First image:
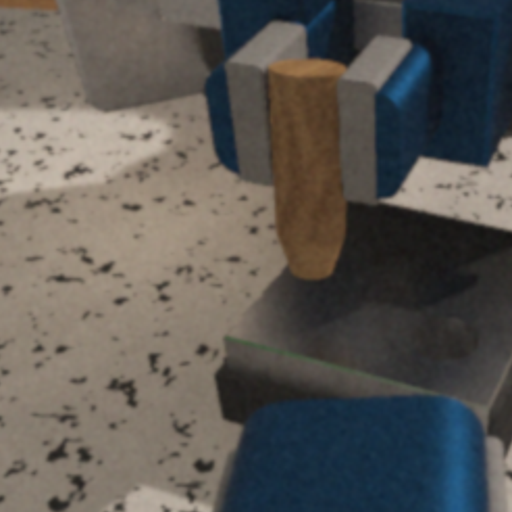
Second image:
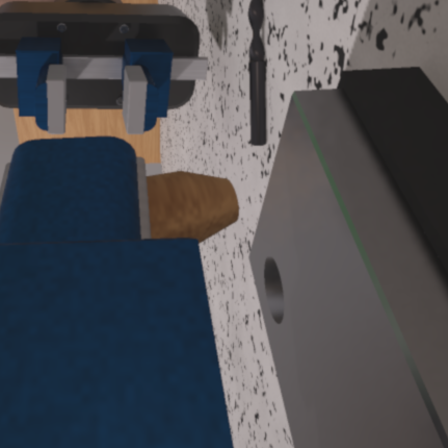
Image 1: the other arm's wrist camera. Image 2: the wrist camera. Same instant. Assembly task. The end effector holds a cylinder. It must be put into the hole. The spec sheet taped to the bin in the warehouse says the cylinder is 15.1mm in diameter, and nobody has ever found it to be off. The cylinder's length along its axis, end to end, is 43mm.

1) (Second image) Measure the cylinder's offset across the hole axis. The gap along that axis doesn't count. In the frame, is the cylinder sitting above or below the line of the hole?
Above
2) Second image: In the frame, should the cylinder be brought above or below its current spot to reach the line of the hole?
Below
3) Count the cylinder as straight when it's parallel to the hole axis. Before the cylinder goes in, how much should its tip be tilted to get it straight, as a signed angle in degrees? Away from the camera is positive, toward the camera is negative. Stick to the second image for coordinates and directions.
-7°
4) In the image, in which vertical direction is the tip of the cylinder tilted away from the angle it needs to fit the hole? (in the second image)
Up
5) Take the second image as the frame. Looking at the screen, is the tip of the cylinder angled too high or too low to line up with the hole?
Too high
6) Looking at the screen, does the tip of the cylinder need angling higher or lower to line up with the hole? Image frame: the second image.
Lower
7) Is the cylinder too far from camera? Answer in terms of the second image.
No
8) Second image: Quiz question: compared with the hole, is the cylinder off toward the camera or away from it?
Toward it
